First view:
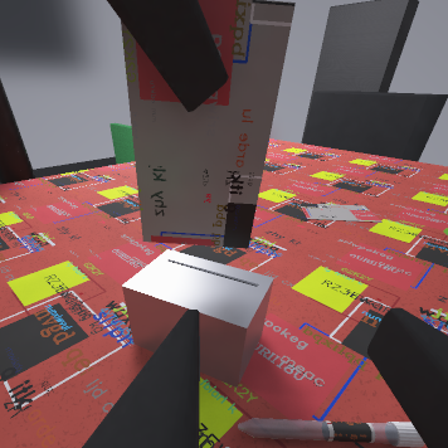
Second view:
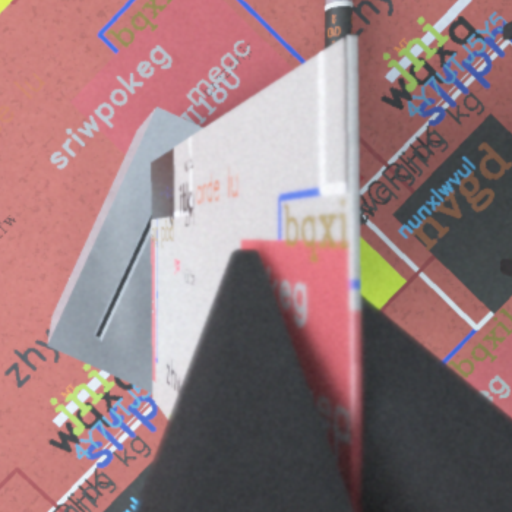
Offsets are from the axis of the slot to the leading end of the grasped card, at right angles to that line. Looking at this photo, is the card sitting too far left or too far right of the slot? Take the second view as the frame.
It's sitting too far right.
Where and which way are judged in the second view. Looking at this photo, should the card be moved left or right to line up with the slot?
It should be moved left.
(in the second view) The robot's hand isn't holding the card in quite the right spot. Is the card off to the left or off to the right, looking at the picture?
It's off to the right.
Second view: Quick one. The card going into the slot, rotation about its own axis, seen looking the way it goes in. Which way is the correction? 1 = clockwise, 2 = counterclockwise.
1
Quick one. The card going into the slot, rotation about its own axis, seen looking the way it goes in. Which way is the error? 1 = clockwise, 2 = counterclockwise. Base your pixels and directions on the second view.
2
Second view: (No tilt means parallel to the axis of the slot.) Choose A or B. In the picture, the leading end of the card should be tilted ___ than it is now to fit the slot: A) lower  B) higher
B
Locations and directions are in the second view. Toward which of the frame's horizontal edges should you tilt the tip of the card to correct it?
Toward the top edge
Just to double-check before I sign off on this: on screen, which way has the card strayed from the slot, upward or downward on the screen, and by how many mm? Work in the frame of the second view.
Downward, 8 mm
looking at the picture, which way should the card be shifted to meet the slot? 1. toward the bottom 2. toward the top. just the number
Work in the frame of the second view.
2
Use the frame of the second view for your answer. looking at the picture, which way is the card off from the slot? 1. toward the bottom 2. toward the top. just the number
1
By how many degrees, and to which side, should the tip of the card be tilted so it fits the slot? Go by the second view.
3° to the right
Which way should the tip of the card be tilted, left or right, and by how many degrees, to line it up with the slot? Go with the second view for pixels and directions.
Right, 3 degrees
